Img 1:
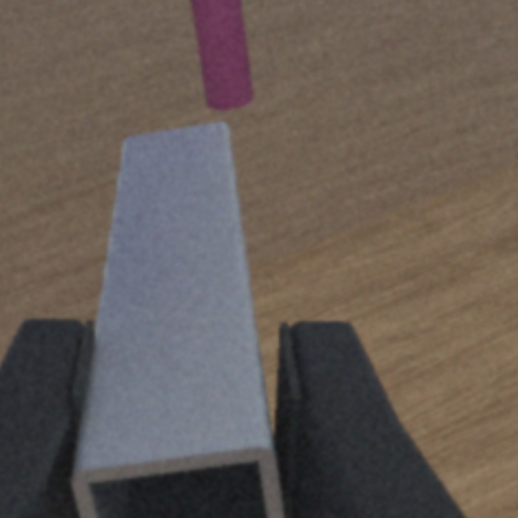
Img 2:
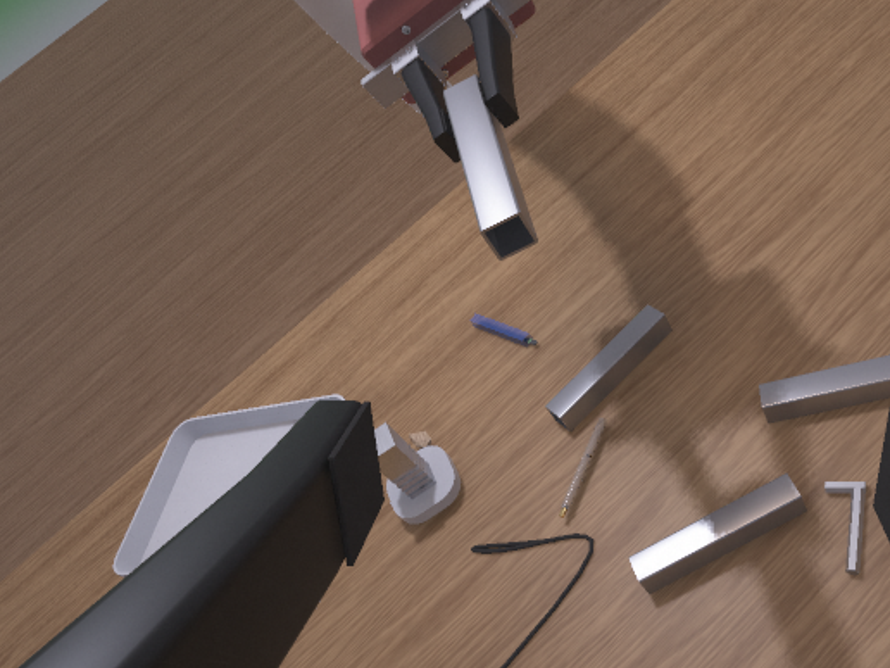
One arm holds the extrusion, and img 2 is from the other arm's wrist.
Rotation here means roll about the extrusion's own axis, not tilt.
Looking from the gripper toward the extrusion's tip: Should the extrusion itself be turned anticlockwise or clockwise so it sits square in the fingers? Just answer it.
clockwise
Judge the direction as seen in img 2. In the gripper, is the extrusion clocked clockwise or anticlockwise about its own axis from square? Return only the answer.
clockwise
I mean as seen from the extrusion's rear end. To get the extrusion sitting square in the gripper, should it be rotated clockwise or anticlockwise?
clockwise
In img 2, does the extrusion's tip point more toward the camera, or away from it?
toward
